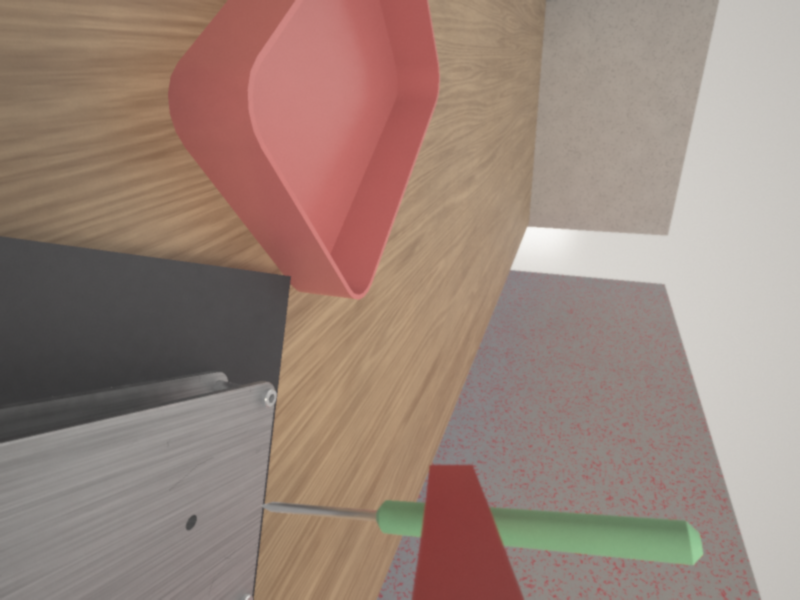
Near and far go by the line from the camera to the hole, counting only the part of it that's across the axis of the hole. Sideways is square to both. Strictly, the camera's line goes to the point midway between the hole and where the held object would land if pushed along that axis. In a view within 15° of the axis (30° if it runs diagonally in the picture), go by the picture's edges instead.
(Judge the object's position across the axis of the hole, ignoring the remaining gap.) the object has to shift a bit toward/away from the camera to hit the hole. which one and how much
away, 27.2 mm

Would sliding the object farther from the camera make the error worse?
No

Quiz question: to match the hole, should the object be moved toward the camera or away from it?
Away from it

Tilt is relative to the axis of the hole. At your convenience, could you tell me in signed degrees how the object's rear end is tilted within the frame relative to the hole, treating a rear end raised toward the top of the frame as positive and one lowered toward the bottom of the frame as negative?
+8°

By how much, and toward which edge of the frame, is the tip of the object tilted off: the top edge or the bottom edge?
8° toward the bottom edge

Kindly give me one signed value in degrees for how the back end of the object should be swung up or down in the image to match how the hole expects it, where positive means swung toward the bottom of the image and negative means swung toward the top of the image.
+8°

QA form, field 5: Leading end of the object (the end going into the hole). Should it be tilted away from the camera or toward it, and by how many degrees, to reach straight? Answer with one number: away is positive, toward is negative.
-12°

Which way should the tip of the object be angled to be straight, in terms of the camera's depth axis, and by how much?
Toward the camera, 12°

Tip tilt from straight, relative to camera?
12° away from the camera.

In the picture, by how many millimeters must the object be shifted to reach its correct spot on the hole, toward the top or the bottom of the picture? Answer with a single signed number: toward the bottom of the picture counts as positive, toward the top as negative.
+8.7 mm

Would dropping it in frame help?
Yes
